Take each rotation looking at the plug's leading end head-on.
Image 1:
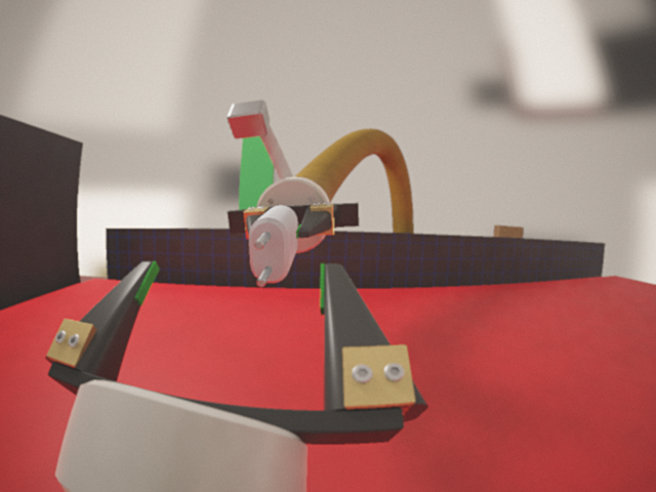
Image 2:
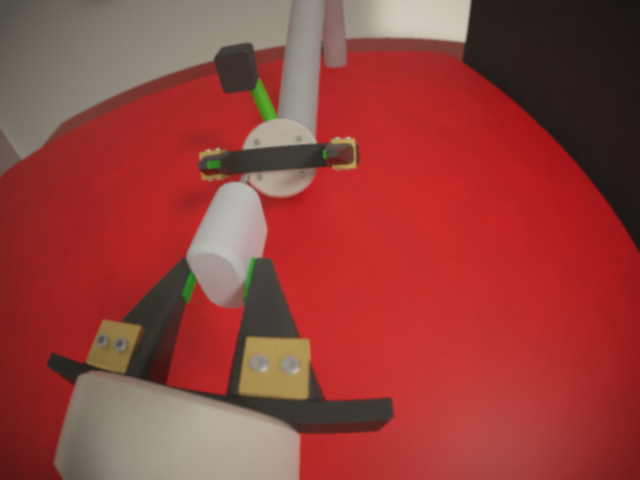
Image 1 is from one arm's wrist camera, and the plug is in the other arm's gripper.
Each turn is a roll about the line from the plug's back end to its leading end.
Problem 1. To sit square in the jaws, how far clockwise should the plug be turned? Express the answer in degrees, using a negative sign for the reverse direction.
-5
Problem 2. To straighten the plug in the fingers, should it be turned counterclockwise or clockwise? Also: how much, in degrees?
Counterclockwise, 5°
